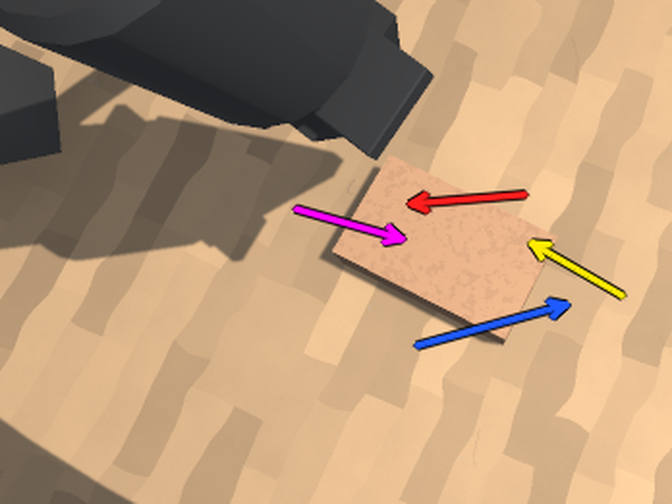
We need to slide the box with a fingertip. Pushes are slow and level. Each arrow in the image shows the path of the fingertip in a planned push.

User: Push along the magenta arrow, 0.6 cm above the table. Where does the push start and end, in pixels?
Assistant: From (296, 209) to (401, 238)

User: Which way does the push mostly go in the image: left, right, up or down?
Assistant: right

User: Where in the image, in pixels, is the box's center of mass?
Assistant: (446, 250)

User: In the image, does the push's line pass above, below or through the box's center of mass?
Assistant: Through it

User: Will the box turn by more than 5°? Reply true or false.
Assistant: false
